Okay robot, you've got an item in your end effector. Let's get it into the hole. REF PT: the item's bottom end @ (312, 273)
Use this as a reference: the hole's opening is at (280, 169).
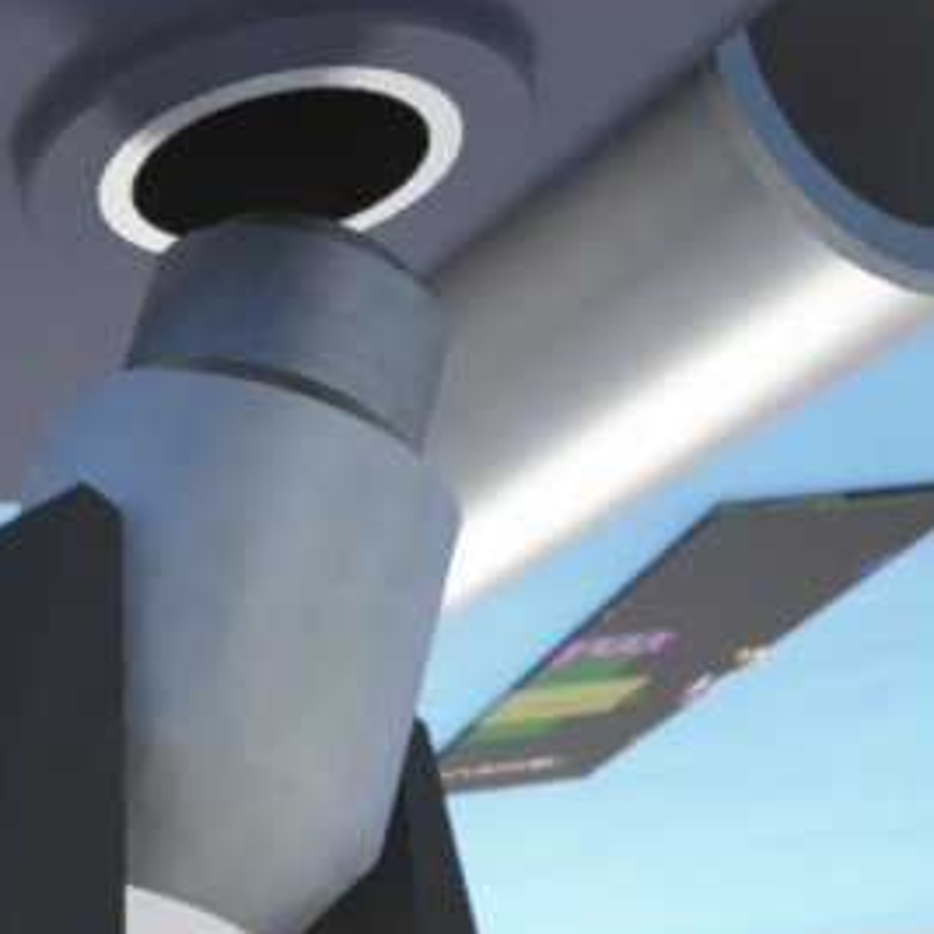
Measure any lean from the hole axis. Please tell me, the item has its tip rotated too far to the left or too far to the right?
Too far to the right.
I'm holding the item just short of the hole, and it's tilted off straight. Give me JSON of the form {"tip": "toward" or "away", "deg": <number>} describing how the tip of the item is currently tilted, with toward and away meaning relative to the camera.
{"tip": "away", "deg": 7.5}
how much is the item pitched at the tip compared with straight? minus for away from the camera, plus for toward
-7.5°
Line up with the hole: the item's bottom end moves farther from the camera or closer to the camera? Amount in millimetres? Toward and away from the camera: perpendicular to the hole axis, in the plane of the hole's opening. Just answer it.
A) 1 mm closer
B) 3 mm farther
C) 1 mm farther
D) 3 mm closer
C
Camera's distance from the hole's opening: 14.0 cm
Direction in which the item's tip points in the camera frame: [0.26, -0.91, 0.32]
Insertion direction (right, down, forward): [-0.17, -0.95, 0.27]
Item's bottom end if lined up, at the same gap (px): (304, 281)
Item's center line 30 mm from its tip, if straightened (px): (414, 755)
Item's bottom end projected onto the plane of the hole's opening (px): (289, 160)
